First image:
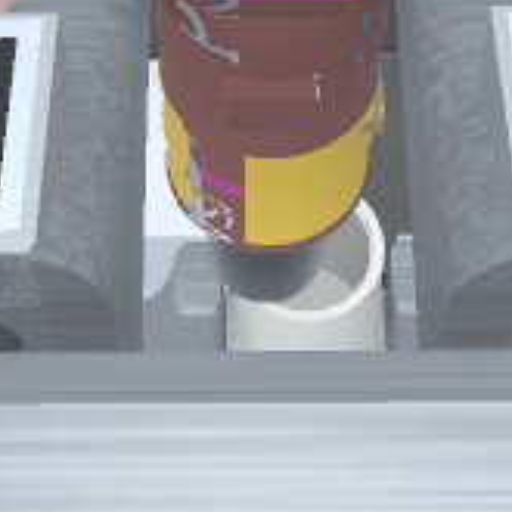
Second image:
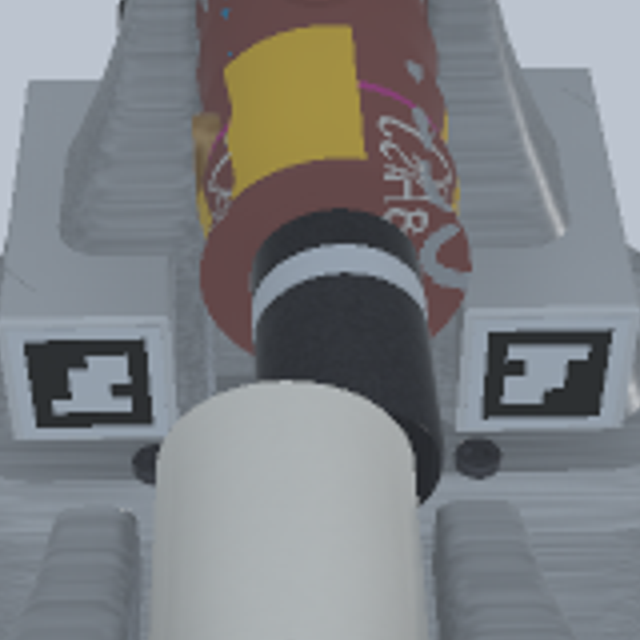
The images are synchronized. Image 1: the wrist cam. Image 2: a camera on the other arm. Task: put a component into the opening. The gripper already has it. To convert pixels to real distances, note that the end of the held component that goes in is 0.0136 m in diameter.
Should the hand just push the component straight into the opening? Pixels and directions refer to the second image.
No. Shift the component 4.8 mm left and 1.1 mm closer to the camera. Then slide it straight in.
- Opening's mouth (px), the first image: x=306, y=245
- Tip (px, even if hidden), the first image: x=264, y=249
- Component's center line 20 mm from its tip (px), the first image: x=266, y=164
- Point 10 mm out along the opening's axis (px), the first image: x=306, y=204
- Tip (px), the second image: x=352, y=471
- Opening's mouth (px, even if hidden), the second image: x=285, y=473
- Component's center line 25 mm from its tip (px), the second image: x=332, y=246
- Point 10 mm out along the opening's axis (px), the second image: x=283, y=375
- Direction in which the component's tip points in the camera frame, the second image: [0.02, 0.73, -0.68]
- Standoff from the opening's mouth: 0.9 mm
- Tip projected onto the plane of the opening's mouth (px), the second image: x=353, y=481
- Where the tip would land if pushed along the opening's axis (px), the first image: x=265, y=253
